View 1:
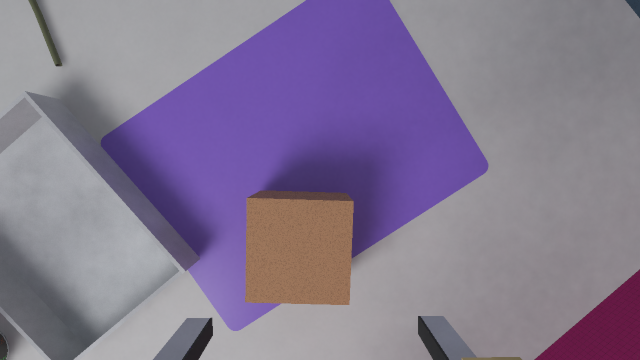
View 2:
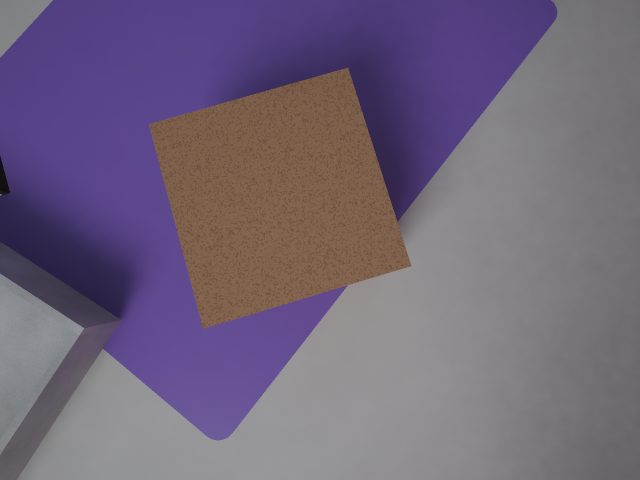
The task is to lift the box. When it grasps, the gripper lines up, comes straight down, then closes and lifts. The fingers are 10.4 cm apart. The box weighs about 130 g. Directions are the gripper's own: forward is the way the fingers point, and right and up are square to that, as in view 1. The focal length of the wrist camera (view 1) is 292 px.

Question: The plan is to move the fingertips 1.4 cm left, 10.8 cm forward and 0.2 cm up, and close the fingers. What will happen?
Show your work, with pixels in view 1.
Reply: Open fingertips: (239, 253) and (359, 253)
Their height above the table: 5.6 cm
Way in: clear.
The fingers overlap it by 0.7 cm from their tips.
Width at the pads: 8.9 cm
Once gripped, the pads press on it head-on.
Weight: about 130 g
Center of mass: (300, 242), 0.3 cm horizontally from the middle of where it's gripped
The pads can hold that.
Answer: It's held firmly, and lifts cleanly.

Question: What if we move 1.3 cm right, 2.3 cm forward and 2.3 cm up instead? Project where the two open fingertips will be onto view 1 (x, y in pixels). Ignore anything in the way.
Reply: (248, 264) and (427, 263)

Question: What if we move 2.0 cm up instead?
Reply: (211, 287) and (418, 285)

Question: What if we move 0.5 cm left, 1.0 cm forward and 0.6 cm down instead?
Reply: (211, 326) and (402, 324)
